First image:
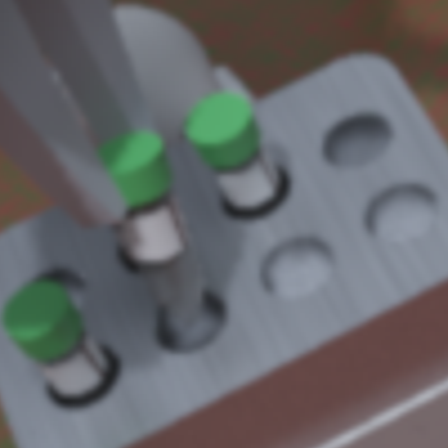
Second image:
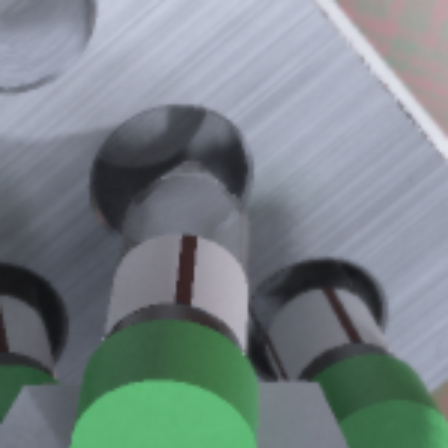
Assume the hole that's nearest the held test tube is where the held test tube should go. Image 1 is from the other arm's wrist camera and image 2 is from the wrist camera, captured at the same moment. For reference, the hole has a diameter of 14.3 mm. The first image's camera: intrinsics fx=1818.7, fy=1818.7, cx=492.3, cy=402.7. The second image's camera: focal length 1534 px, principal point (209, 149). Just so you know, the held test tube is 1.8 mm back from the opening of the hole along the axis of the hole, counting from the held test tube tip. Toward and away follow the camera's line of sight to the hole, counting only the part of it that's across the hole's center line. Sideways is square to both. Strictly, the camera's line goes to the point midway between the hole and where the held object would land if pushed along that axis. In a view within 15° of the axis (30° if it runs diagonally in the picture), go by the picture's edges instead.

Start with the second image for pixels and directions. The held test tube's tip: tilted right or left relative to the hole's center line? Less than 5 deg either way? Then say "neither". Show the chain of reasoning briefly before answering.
Tip at (192, 173)
30 mm back along its center line: (171, 382)
If it were straight, that would be at (280, 364)
The difference has a component of 107.4 px left
At about 13.9 px/mm, that's 107.4 / 13.9 = 7.7 mm
Its rear end leans asin(7.7 / 30) = 15° that way, so its tip points right
Answer: right
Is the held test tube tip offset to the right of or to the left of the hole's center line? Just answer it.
right
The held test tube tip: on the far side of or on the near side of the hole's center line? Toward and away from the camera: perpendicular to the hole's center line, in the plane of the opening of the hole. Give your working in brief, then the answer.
The second image: tip at (192, 173), hole at (172, 180)
The first image: tip at (191, 322), hole at (189, 320)
Let g be the gap along the axis, d the offset away from the second image's camera, and s the offset to the right in the second image
s ≈ 1.9 mm
In the second image it looks 0.1 mm out along the axis: 0.5 g + 0.86 d - 0.01 s = 0.1
In the first image it looks 0.1 mm across the axis (right is positive): -0.93 d - 0.37 s = 0.1
Solving: g = 1.7 mm, d = -0.9 mm
Answer: near side
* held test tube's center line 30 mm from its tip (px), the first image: (140, 190)
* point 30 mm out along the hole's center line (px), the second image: (254, 369)
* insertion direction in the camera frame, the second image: [-0.22, -0.44, 0.87]
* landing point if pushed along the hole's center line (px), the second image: (188, 164)
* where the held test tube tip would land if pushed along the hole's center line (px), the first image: (194, 327)
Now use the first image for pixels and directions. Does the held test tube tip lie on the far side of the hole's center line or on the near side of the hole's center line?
near side
